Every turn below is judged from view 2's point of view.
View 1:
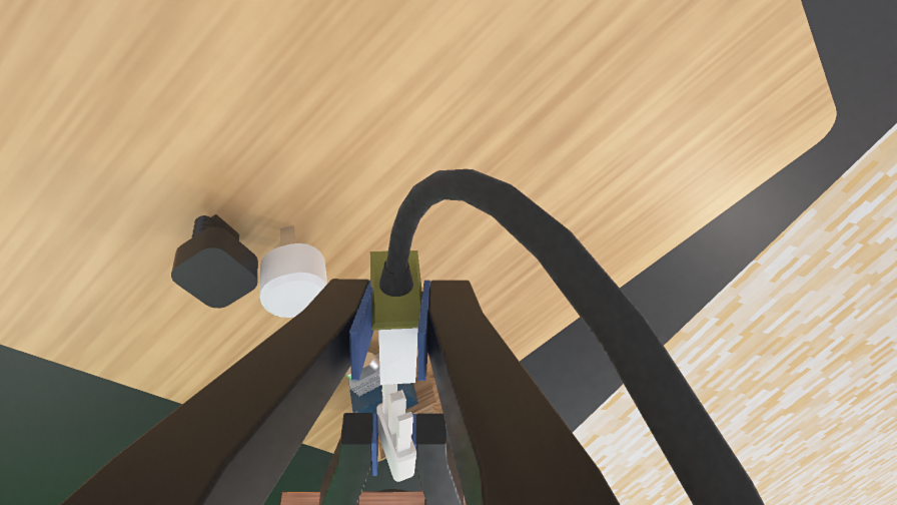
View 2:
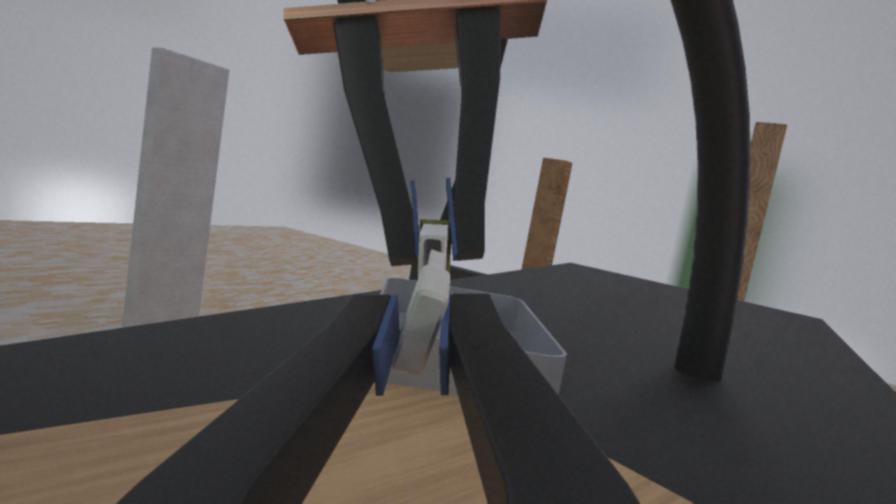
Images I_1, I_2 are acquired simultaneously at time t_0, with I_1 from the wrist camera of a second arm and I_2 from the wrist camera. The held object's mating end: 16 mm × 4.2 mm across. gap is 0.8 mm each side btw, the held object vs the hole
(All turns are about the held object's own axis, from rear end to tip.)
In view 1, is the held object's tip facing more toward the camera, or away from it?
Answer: Toward
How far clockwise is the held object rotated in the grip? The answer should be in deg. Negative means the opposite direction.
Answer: +21
